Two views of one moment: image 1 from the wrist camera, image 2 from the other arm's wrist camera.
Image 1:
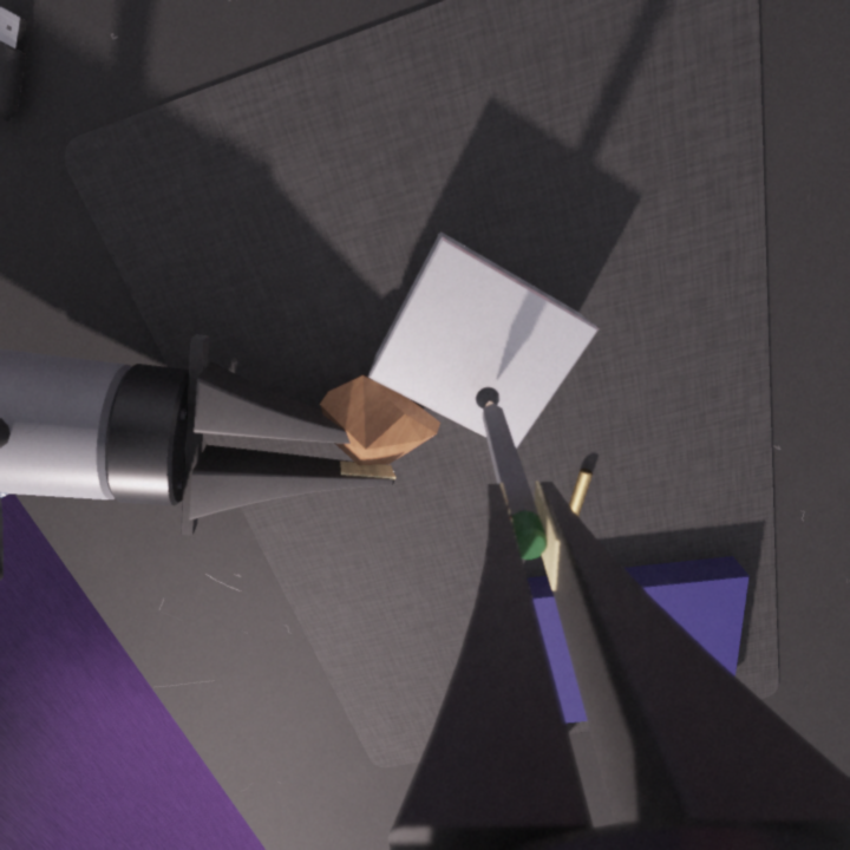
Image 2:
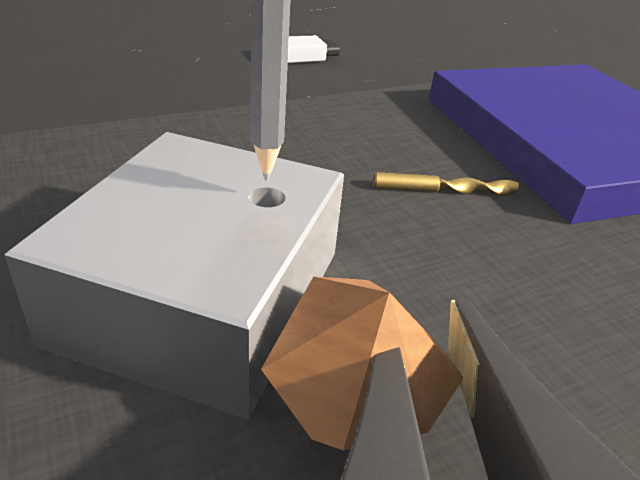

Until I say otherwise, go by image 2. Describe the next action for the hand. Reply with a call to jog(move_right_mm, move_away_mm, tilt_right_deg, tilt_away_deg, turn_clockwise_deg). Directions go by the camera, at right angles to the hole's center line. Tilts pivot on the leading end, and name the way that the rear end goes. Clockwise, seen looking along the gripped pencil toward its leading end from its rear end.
jog(0.4, 0.0, 0, 0, 0)

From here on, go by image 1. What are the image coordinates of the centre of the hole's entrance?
(487, 398)

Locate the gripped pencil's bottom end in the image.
(489, 402)

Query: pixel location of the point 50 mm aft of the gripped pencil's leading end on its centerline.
(503, 450)

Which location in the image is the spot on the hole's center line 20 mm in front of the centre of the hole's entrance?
(492, 414)

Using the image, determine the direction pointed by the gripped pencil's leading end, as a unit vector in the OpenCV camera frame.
[0.01, -0.40, 0.91]

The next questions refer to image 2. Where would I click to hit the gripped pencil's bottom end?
(266, 180)

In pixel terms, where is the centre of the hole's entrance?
(267, 197)

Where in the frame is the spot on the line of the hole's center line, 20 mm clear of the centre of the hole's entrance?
(268, 140)

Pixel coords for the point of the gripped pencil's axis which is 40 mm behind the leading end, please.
(269, 53)

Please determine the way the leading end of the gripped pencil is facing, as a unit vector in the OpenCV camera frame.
[-0.08, 0.80, 0.60]

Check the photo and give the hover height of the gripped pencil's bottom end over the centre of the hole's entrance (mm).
6 mm

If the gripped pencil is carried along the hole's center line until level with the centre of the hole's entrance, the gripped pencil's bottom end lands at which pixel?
(265, 197)

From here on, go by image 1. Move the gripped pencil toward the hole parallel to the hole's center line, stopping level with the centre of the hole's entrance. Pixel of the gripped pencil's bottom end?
(487, 397)
